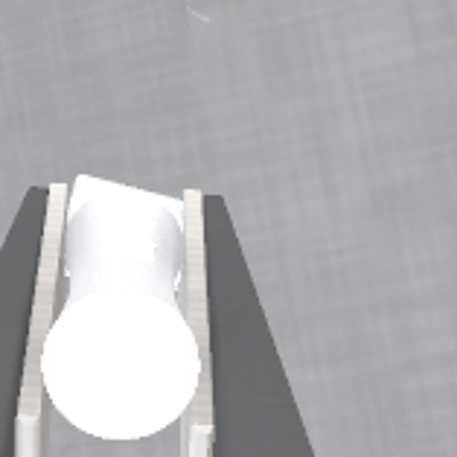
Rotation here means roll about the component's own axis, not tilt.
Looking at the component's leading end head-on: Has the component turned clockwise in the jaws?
no

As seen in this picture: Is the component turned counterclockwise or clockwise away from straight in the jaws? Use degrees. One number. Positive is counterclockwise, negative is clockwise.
-12

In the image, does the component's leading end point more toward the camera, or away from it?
away
